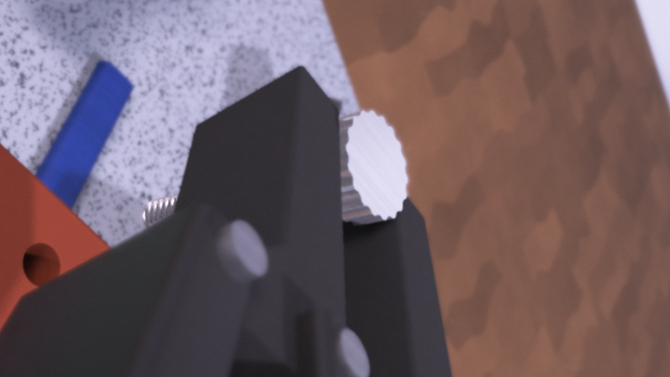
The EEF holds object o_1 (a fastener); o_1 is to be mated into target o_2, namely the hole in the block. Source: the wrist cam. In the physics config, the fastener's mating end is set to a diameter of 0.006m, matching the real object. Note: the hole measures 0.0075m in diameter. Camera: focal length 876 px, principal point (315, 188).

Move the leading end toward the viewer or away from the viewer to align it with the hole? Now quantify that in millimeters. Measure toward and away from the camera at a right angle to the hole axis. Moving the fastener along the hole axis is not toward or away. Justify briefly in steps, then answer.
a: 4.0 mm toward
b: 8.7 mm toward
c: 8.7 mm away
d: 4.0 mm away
Leading end at (155, 218), hole at (41, 264)
Gap along the axis ≈ 24.3 mm
Pushed straight in, it lands at (57, 244)
Its miss has a component of 19.8 px away from the viewer
Scale that way ≈ 4.9 px/mm
Offset = 19.8 / 4.9 = 4.0 mm
=> a
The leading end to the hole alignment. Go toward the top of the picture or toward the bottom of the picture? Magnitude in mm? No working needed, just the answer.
Down, 2.7 mm
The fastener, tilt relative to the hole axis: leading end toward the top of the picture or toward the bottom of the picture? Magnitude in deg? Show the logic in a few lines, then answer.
Leading end at (155, 218)
30 mm back along its center line: (310, 181)
If it were straight, that would be at (309, 178)
The difference has a component of 2.6 px toward the bottom of the picture
At about 7.41 px/mm, that's 2.6 / 7.41 = 0.4 mm
Its tail end leans asin(0.4 / 30) = 1° that way, so its leading end points toward the top of the picture
=> Up, 1°
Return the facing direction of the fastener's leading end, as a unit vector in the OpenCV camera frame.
[-0.80, 0.19, 0.57]
